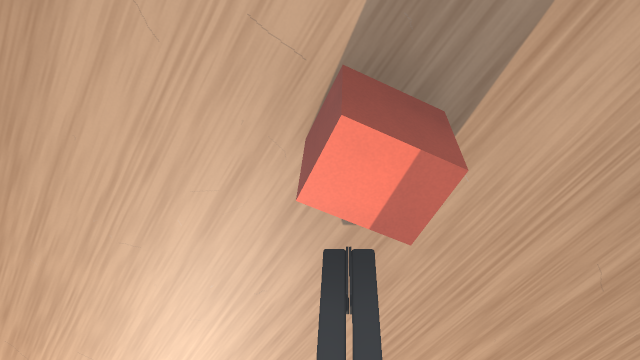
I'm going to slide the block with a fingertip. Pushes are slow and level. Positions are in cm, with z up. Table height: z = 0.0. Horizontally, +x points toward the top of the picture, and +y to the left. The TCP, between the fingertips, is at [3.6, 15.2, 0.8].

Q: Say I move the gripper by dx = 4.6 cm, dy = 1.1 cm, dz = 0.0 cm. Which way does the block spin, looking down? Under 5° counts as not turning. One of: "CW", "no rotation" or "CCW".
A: CW

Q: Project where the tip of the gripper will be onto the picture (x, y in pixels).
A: [318, 145]

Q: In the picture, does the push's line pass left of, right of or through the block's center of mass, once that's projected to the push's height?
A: Left of it
